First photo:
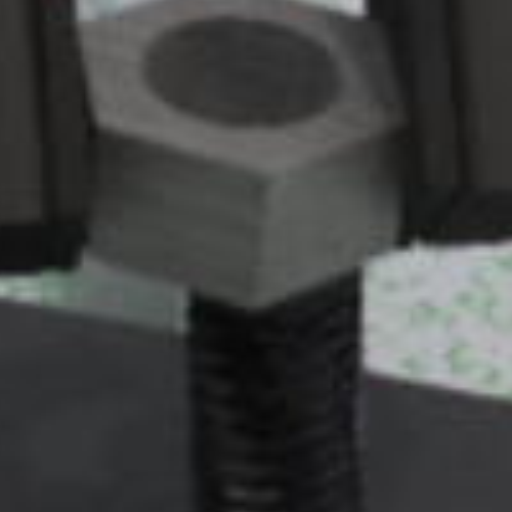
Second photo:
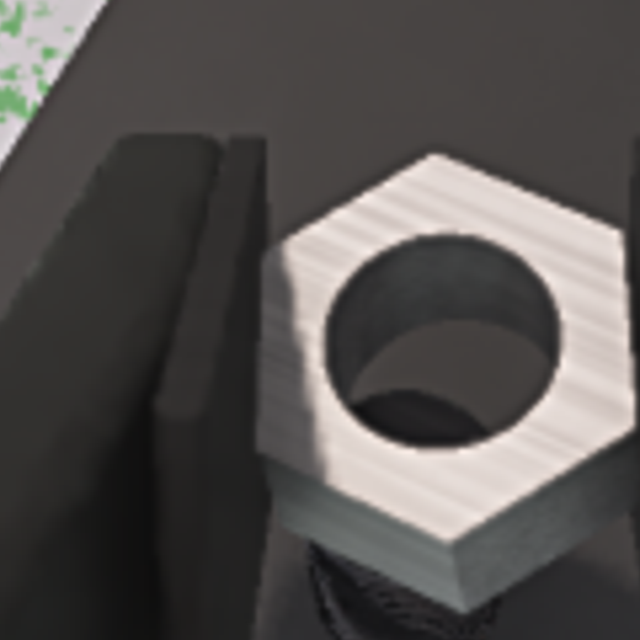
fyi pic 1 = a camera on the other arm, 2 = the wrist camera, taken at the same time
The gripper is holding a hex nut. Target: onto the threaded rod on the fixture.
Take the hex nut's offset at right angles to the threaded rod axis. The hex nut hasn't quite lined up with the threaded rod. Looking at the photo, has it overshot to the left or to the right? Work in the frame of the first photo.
It has overshot to the left.

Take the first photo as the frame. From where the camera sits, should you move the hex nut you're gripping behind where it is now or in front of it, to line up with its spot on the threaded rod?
Behind

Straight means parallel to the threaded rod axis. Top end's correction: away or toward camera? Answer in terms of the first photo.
away

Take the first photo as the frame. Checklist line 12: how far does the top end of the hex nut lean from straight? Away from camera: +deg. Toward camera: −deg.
-5°
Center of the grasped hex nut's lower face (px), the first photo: [228, 206]
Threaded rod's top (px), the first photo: [274, 262]
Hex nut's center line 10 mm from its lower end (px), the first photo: [241, 74]
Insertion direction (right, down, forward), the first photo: [0.02, 0.84, 0.53]
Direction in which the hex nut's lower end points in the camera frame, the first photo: [-0.08, 0.80, 0.60]
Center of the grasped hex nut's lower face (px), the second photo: [458, 422]
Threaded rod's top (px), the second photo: [403, 484]
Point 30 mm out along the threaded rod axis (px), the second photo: [393, 281]
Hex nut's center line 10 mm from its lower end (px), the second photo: [442, 341]
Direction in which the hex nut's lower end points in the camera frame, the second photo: [0.11, 0.53, 0.84]
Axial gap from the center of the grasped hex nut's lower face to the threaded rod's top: 0.54 cm
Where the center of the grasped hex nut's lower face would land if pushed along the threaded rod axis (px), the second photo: [457, 455]
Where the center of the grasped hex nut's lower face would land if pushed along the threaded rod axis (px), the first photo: [229, 279]
